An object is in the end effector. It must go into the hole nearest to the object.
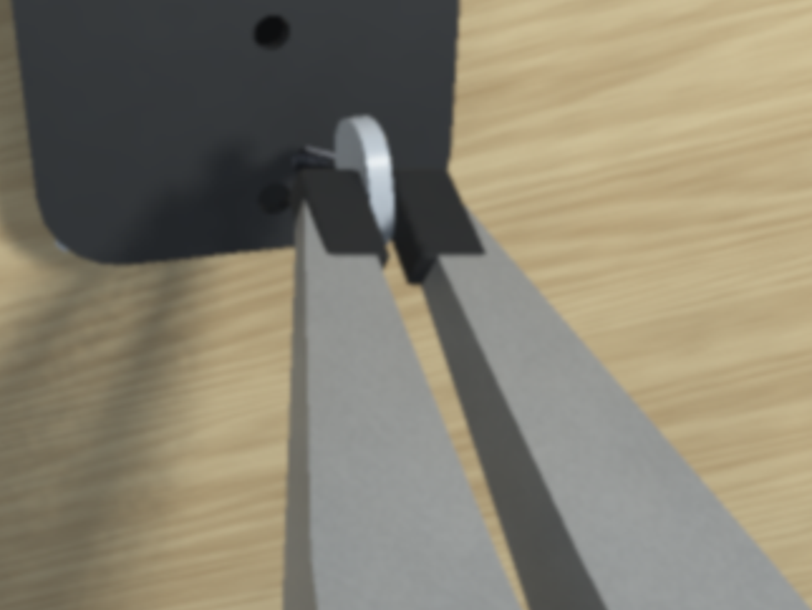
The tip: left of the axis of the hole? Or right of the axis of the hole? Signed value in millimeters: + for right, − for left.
4
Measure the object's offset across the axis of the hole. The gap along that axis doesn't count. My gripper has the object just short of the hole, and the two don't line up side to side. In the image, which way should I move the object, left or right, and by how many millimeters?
Left, 4 mm
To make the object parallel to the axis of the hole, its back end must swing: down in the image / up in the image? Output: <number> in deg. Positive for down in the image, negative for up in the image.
15.8
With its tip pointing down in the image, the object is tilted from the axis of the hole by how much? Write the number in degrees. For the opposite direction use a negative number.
15.8
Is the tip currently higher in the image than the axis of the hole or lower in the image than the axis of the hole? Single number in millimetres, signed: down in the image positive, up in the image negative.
-10
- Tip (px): (307, 160)
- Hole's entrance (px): (275, 199)
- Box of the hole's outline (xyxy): [257, 183, 292, 214]
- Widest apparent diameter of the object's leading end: 30 px
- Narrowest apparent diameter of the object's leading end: 28 px
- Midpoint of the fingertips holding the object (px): (367, 184)
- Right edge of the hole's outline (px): (292, 199)
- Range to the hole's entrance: 19.3 cm
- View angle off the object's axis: 18.2°
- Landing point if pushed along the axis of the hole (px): (301, 152)
